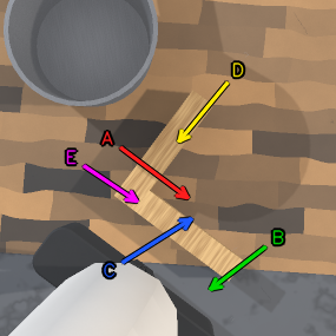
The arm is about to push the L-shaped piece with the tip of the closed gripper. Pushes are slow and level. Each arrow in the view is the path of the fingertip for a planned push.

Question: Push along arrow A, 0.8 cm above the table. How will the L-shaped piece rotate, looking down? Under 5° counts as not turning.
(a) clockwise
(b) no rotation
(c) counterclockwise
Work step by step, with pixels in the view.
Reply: The push goes from (121, 148) to (187, 197).
In the view, it goes mostly right.
The center of mass is at (175, 190).
The push's line passes through the center of mass.
Pushing right, through the center of mass, slides it with almost no turn.
Answer: b
